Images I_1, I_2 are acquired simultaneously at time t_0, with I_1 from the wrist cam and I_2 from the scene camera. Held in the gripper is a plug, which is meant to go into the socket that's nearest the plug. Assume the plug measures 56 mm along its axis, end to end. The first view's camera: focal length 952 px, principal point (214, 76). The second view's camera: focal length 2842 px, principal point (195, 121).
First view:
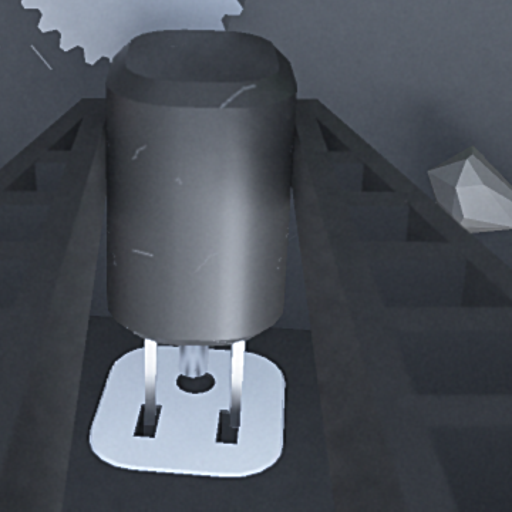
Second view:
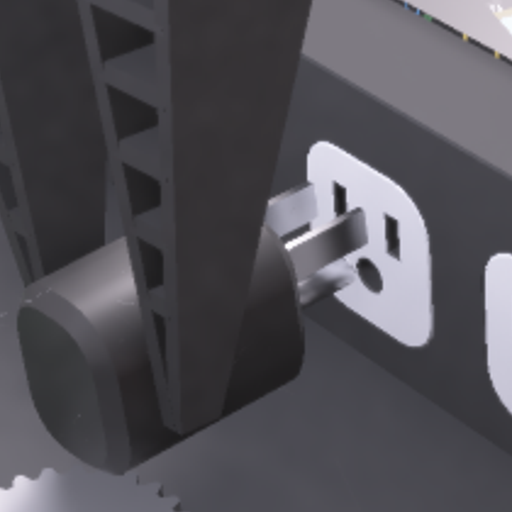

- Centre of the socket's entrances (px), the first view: (191, 403)
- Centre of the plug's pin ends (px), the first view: (192, 393)
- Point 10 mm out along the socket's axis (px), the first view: (192, 349)
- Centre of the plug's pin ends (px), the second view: (343, 238)
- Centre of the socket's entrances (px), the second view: (367, 246)
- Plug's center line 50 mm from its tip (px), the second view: (91, 371)
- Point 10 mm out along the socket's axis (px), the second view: (320, 272)
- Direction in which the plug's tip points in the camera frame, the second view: [0.79, -0.38, 0.47]
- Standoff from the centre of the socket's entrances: 4.5 mm
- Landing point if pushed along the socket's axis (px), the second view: (364, 226)
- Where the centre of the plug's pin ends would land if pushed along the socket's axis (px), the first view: (192, 417)
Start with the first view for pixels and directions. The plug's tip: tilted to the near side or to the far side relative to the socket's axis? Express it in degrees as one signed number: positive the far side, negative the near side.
1
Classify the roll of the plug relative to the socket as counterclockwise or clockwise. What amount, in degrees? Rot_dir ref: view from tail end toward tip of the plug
Counterclockwise, 6°
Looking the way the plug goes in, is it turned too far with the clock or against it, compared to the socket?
Against it
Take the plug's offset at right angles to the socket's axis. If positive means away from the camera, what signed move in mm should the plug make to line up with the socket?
+3.7 mm
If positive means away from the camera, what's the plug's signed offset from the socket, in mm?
-3.7 mm
